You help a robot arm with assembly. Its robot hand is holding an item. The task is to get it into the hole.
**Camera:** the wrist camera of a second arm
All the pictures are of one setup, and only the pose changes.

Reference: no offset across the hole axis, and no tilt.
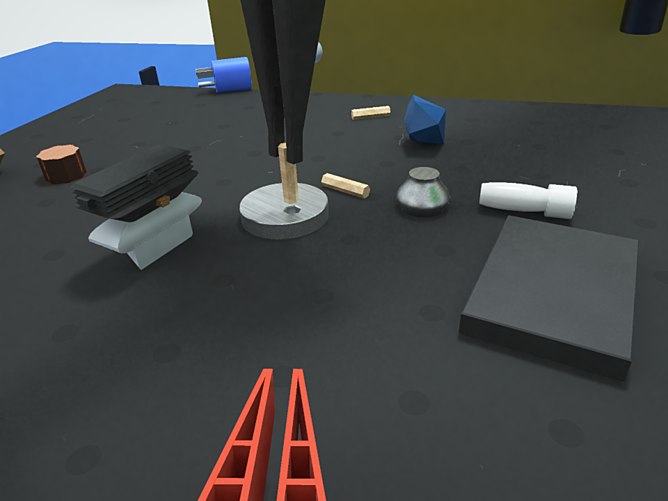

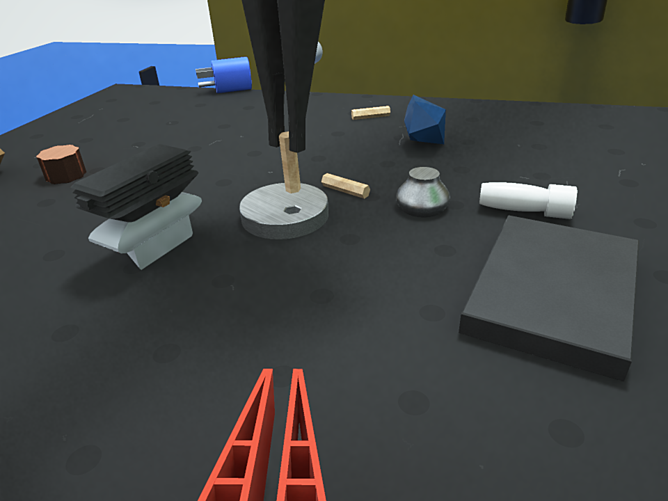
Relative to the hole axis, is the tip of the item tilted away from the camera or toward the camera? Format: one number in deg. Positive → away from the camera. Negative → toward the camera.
+3

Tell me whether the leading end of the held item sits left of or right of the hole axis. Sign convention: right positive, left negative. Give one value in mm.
+1.6
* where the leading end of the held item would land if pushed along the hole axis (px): [295, 208]

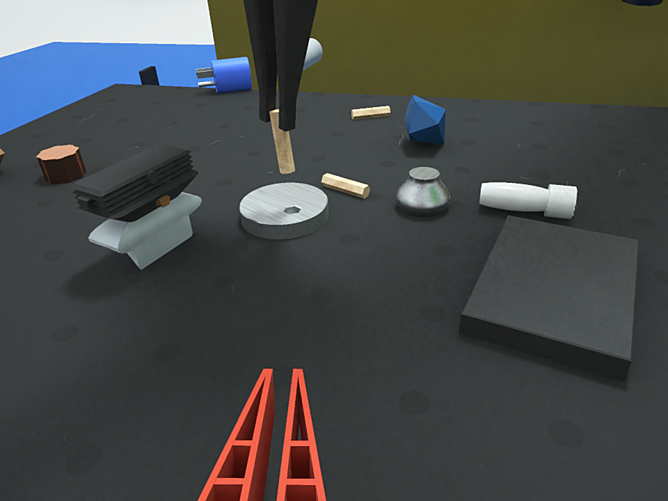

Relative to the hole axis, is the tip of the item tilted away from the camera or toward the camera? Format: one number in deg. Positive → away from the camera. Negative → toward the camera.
-8

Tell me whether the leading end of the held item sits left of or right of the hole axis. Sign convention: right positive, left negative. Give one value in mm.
-0.5
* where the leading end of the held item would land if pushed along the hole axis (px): [291, 208]

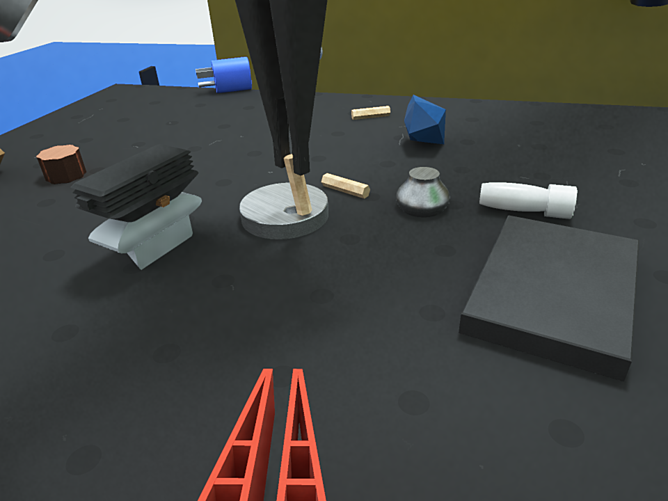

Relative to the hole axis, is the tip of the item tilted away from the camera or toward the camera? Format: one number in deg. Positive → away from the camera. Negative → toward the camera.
-6

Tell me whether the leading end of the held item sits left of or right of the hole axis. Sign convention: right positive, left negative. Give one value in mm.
+6.8
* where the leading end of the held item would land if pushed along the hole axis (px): [304, 213]

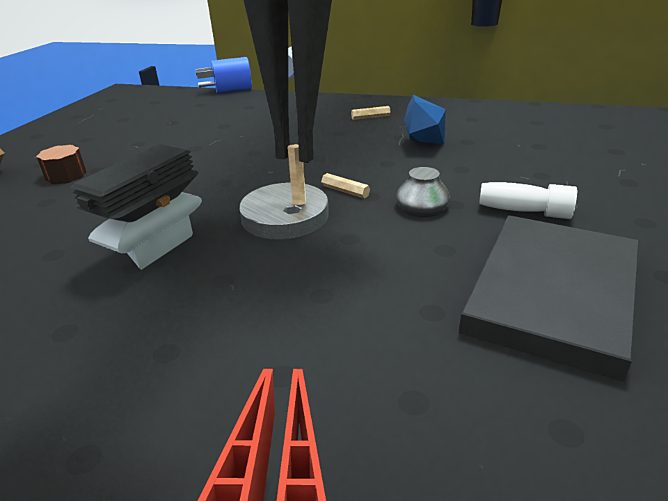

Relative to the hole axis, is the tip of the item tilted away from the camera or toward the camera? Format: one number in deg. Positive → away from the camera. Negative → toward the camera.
-8

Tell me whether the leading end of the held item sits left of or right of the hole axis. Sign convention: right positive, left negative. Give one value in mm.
+4.3
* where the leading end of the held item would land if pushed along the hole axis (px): [299, 204]

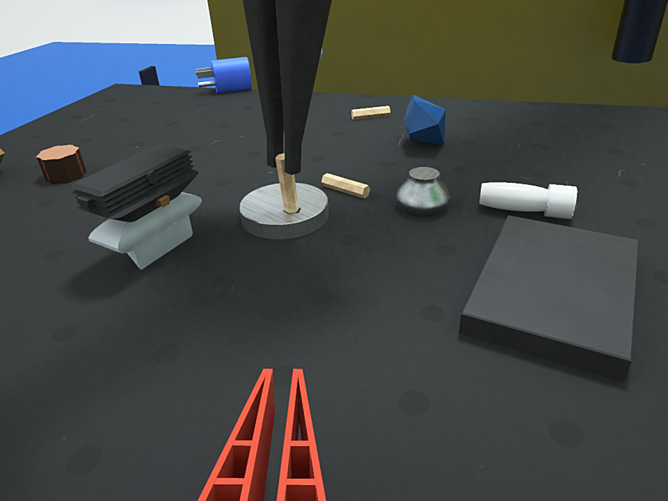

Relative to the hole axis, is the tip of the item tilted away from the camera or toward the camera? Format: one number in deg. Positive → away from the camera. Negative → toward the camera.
+2

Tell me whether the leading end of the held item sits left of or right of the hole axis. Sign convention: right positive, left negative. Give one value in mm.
-0.3
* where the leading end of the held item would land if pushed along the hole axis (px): [291, 209]
